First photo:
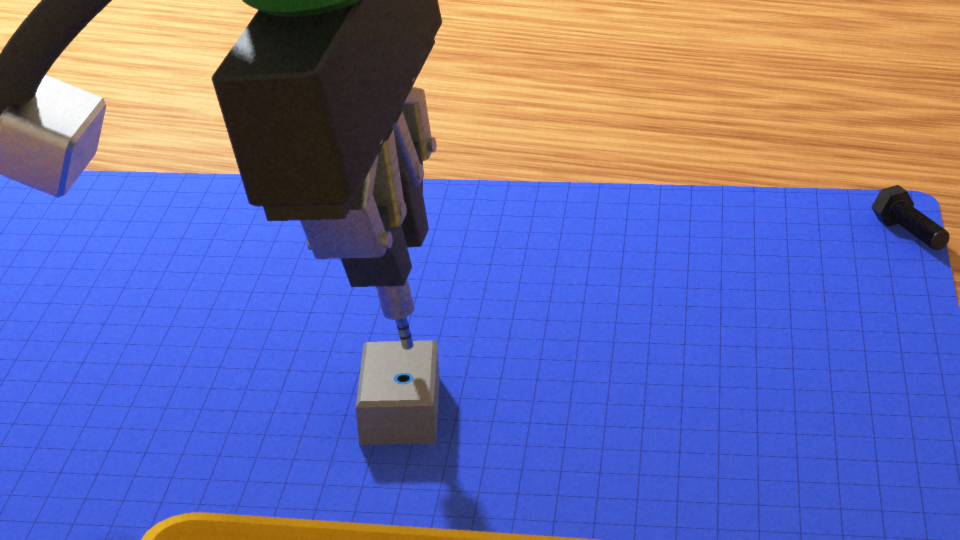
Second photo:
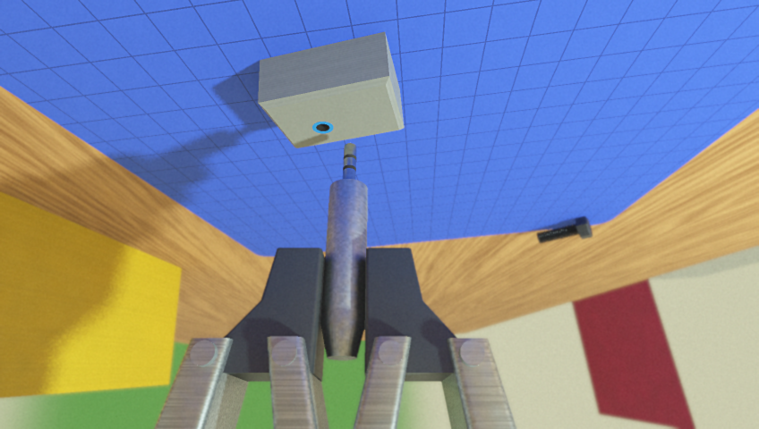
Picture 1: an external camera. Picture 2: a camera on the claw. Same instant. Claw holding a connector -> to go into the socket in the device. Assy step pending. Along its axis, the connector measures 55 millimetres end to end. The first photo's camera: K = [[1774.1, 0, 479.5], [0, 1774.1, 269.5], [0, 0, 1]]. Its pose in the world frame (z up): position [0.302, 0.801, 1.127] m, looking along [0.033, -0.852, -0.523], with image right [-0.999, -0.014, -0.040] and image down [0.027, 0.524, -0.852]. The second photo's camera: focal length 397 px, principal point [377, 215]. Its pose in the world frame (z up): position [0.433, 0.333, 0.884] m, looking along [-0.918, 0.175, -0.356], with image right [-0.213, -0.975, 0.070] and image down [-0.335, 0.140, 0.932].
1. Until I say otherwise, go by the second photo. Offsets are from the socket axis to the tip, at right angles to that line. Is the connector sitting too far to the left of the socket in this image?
No
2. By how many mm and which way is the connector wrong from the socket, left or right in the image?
7.4 mm right
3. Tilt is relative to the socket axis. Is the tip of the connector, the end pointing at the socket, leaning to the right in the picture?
Yes
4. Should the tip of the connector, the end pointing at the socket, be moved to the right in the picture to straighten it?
No
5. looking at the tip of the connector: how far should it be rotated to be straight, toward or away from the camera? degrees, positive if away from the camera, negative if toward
-7.1°
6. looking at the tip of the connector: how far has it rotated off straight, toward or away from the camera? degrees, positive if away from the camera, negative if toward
+7.1°
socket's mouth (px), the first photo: [403, 378]
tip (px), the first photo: [408, 347]
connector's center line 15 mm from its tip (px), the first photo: [398, 307]
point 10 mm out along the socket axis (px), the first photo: [401, 351]
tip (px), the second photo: [350, 145]
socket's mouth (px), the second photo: [322, 127]
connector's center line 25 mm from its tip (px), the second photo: [347, 227]
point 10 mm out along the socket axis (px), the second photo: [323, 159]
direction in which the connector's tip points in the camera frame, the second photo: [0.00, -0.88, 0.47]
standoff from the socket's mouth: 6.4 mm
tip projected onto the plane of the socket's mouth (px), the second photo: [349, 125]
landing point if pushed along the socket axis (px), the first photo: [409, 364]
